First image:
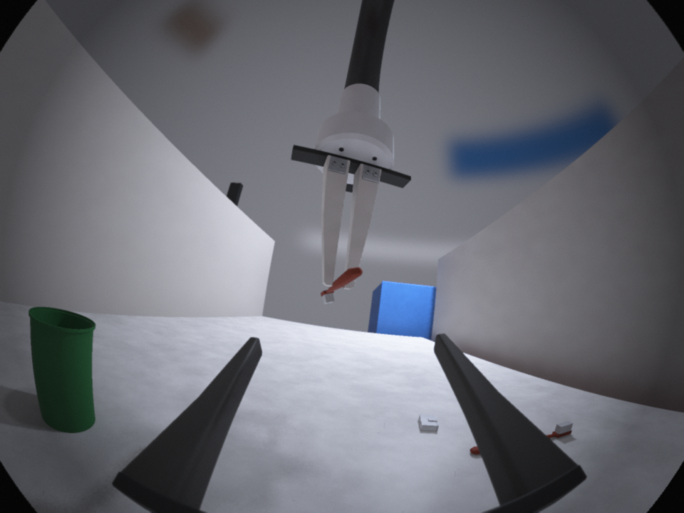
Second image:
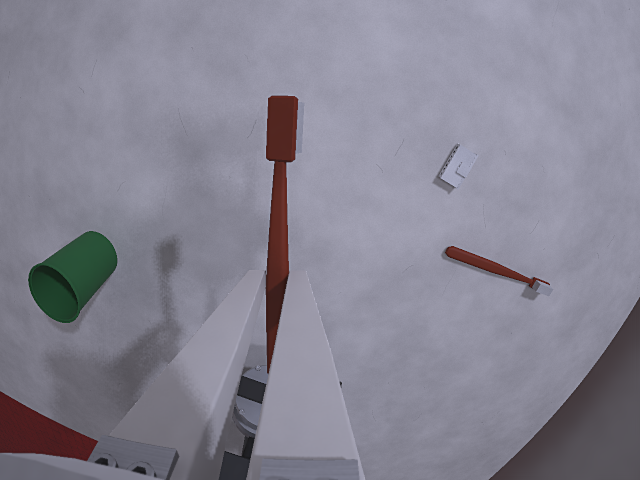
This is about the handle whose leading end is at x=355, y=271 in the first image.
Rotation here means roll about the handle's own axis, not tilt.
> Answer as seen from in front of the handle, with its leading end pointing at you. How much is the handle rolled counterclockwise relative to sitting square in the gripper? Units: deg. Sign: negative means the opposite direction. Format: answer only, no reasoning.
+19
